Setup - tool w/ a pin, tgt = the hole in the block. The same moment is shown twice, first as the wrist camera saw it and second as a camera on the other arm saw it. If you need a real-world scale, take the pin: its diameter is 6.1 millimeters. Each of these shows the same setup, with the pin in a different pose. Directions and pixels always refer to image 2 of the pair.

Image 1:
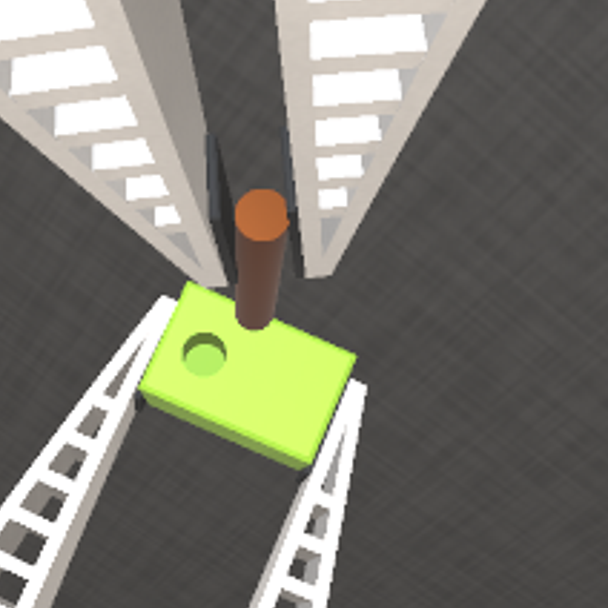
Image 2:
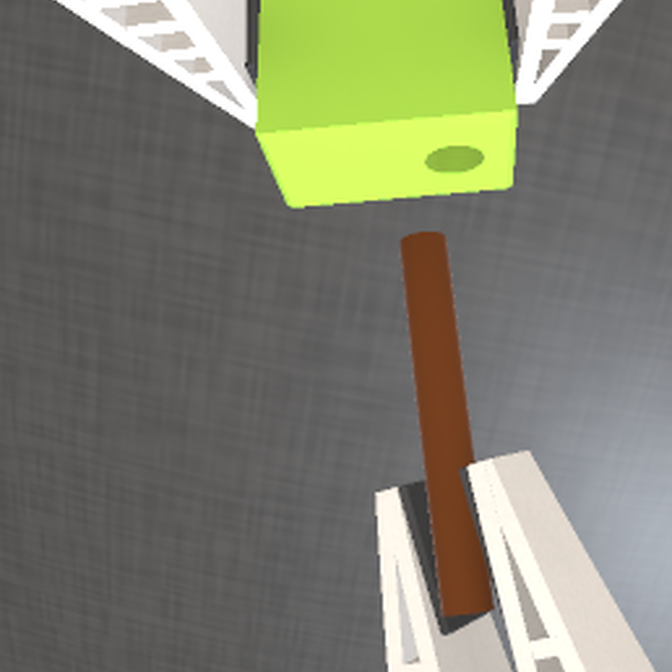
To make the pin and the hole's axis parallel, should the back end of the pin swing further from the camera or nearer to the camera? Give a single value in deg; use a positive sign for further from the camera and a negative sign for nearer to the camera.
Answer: -1

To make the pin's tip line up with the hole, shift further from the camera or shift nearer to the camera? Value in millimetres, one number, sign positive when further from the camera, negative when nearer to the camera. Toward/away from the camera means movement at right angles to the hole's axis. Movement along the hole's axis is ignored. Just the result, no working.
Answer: -8.3

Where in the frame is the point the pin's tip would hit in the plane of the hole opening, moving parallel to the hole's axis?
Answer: (419, 193)

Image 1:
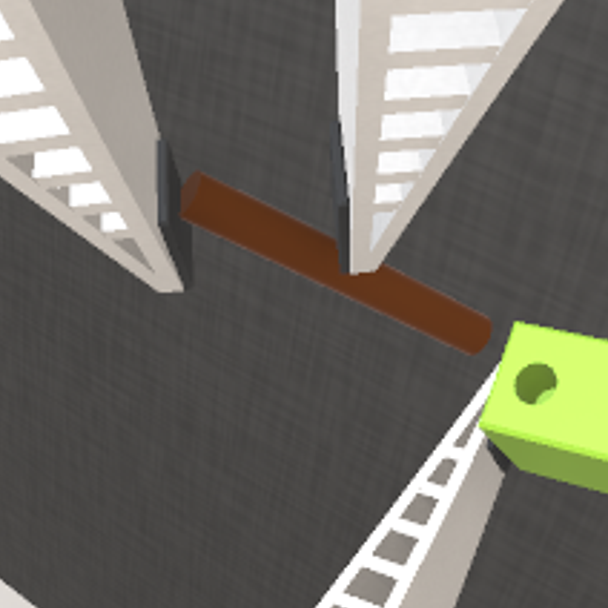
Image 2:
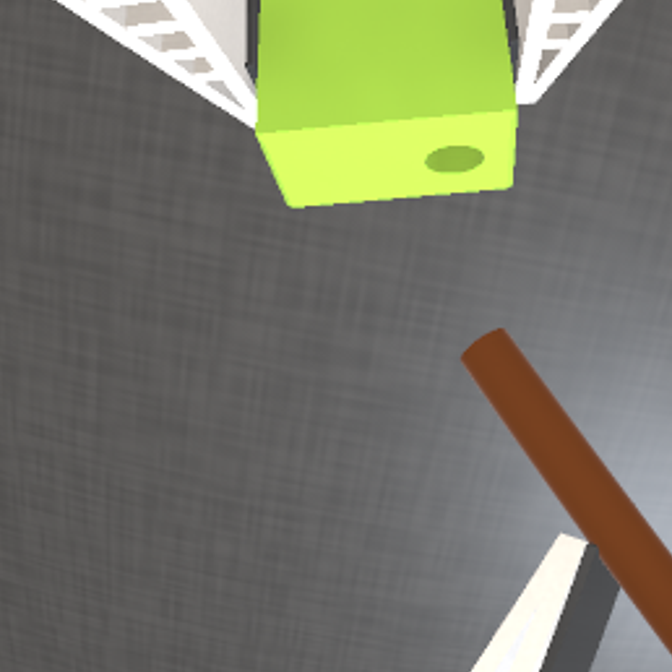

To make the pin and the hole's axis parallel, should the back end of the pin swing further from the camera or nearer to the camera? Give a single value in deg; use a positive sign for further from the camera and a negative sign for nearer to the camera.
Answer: 5

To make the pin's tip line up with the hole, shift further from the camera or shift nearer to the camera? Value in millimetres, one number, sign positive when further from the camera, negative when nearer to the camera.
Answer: 2.1

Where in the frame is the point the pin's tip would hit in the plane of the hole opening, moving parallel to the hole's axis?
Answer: (463, 150)

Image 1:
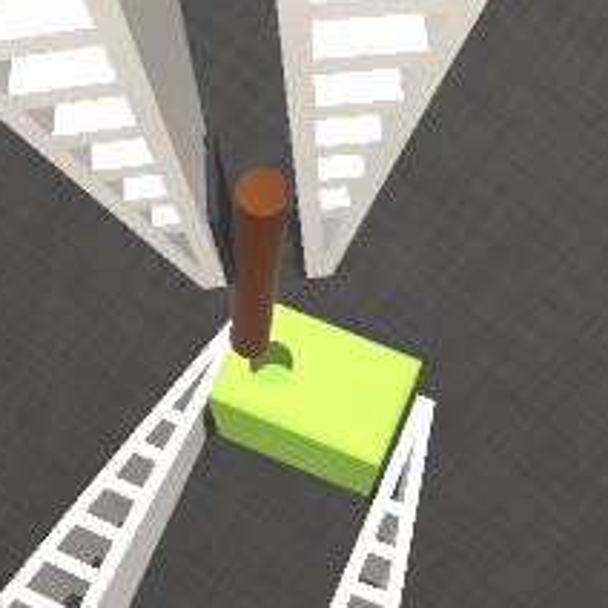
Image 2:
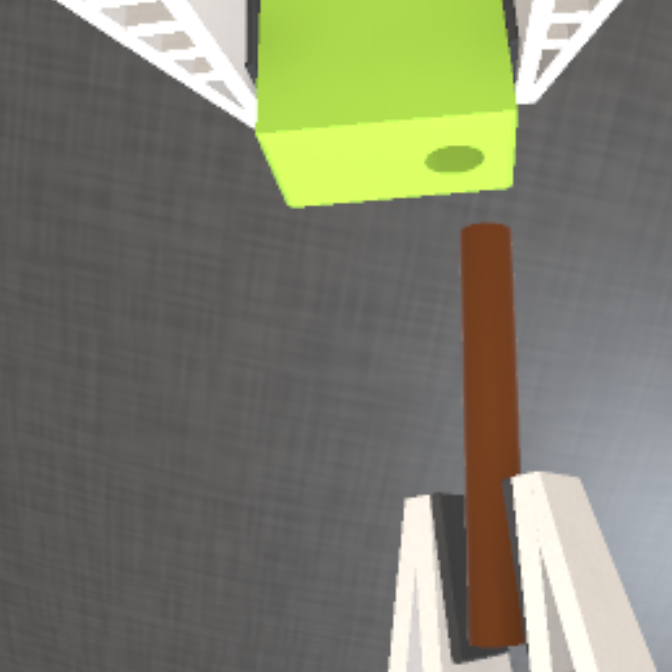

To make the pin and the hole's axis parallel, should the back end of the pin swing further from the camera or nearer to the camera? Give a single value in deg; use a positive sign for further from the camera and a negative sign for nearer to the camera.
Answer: -2

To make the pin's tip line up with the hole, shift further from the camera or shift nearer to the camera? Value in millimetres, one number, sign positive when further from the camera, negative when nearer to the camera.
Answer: 1.0

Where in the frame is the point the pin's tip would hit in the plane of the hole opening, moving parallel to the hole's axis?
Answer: (477, 153)

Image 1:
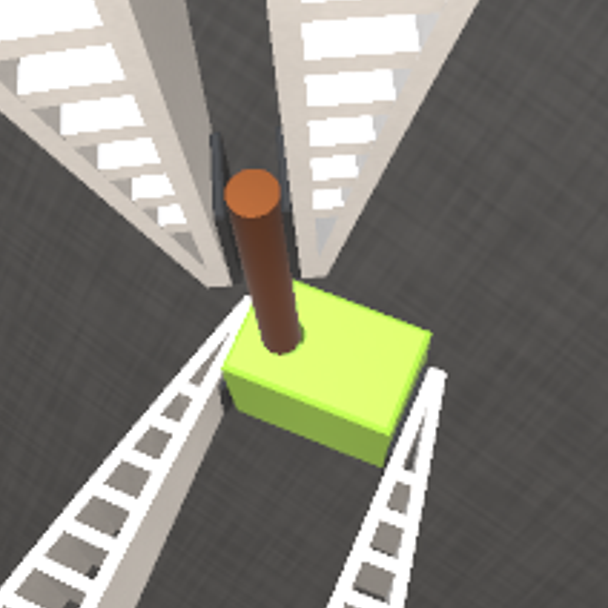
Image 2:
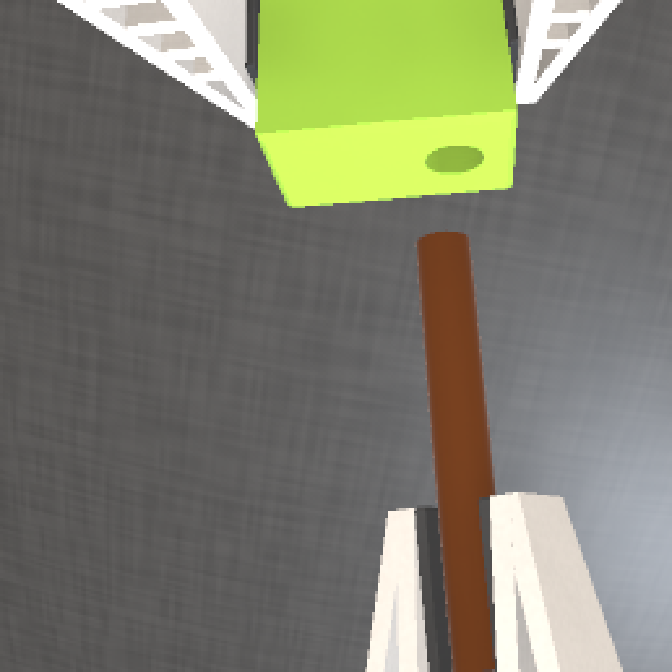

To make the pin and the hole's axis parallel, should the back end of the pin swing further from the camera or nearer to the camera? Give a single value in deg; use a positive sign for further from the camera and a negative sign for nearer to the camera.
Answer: 0

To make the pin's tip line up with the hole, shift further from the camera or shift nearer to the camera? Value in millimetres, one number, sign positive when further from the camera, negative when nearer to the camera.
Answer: 4.1

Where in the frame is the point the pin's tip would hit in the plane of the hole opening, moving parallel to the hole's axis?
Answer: (434, 145)
